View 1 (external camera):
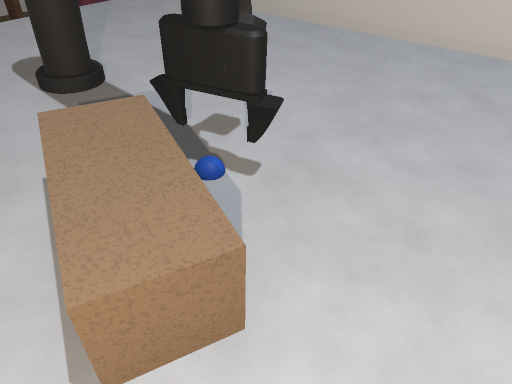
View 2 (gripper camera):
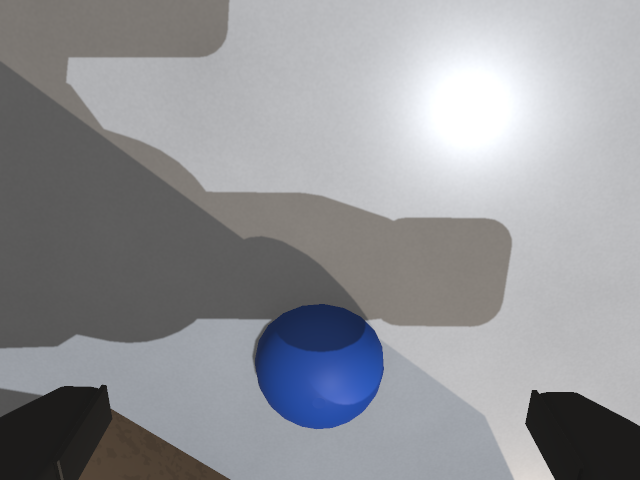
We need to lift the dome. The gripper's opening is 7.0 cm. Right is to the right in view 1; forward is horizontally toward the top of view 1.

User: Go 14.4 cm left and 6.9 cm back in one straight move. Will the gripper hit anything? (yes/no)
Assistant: yes
